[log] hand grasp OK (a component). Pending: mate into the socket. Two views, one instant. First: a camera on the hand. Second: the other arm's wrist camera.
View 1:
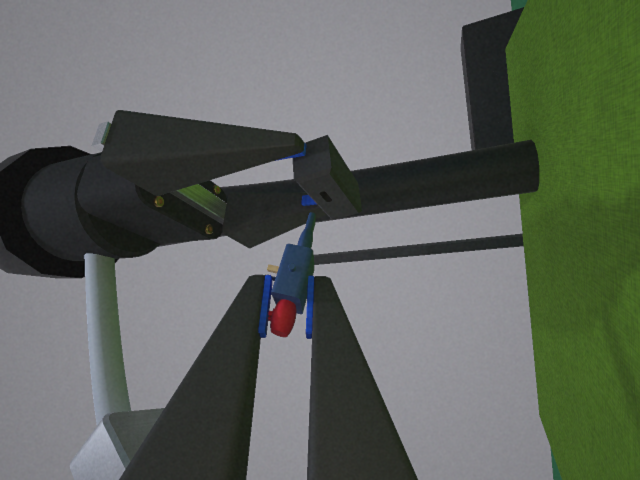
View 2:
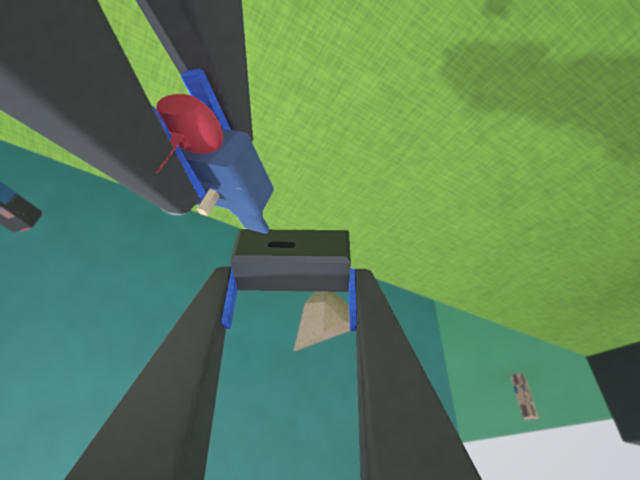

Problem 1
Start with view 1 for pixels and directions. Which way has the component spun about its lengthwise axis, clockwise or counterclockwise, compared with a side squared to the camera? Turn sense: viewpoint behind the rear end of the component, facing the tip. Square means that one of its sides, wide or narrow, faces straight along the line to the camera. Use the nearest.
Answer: counterclockwise
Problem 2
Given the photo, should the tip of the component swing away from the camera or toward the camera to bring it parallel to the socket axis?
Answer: toward
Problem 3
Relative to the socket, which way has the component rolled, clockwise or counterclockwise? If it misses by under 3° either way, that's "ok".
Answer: clockwise
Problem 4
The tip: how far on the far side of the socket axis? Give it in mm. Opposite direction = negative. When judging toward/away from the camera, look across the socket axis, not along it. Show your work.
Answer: View 1: tip at (312, 218), socket at (325, 196)
View 2: tip at (257, 227), socket at (281, 244)
Let g be the gap along the axis, d the offset away from view 1's camera, and s the offset to the right in view 1
s ≈ -5.9 mm
In view 1 it looks 7.3 mm out along the axis: 0.86 g + 0.51 d + 0.01 s = 7.3
In view 2 it looks -6.5 mm across the axis (right is positive): 0.86 d + 0.51 s = -6.5
Solving: g = 11.0 mm, d = -4.1 mm
Answer: -4.1
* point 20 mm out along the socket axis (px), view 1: (330, 243)
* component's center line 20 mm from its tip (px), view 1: (298, 266)
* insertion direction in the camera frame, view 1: [-0.08, -0.91, 0.40]
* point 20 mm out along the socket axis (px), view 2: (276, 194)
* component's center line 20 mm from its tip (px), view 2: (229, 185)
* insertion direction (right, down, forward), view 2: [0.00, 0.71, 0.70]
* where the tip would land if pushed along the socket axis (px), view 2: (261, 253)
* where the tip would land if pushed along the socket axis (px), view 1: (310, 193)
